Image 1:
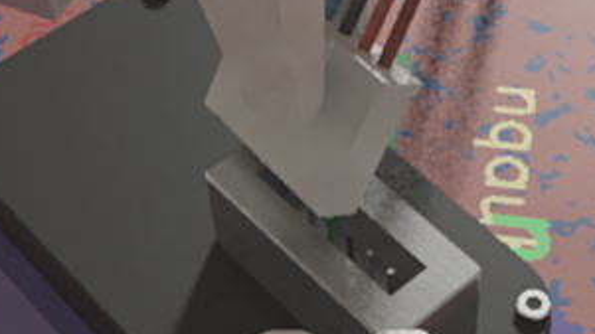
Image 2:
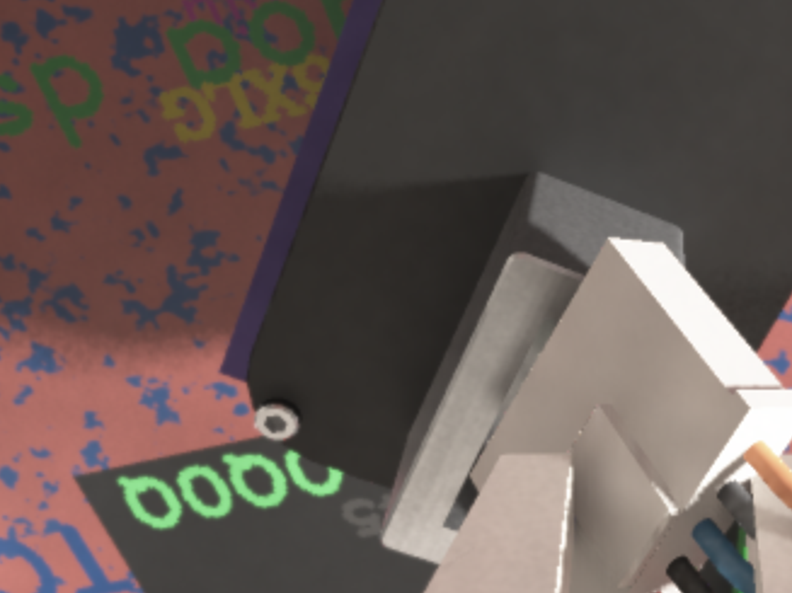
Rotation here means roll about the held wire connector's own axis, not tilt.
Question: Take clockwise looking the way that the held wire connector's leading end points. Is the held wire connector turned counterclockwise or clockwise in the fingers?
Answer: clockwise
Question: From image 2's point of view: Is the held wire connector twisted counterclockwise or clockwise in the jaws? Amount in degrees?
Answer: 34 degrees clockwise
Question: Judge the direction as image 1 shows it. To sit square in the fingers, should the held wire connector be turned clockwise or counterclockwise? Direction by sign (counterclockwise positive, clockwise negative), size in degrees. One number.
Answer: 34
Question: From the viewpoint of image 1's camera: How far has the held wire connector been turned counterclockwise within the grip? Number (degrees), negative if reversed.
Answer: -34
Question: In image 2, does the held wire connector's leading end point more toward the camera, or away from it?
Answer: away
